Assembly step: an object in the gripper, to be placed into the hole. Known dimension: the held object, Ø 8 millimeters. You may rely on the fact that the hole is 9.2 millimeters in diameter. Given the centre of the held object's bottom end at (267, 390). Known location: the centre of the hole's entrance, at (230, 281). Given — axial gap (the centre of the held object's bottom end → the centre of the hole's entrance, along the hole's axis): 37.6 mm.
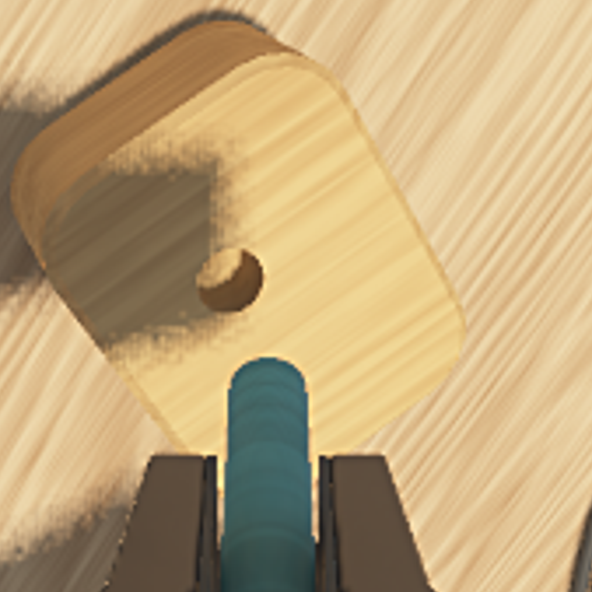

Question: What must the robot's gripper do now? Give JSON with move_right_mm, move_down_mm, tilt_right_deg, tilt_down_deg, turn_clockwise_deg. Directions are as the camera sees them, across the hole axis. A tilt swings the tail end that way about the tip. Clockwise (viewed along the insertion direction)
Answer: {"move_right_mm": 8.7, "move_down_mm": 3.9, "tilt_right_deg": 20, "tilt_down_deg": -5, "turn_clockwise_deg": 0}

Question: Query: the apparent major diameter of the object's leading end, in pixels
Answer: 78

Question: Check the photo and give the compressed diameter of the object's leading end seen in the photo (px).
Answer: 66

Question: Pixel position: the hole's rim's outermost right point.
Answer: (263, 277)

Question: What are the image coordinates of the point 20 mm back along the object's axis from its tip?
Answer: (267, 510)

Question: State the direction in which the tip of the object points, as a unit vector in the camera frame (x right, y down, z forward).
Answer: [0.00, -0.51, 0.86]

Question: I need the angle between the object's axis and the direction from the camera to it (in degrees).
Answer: 32

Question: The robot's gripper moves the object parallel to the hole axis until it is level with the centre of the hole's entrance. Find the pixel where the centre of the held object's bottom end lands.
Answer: (165, 262)

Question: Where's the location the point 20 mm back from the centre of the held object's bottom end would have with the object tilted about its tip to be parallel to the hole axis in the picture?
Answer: (345, 487)
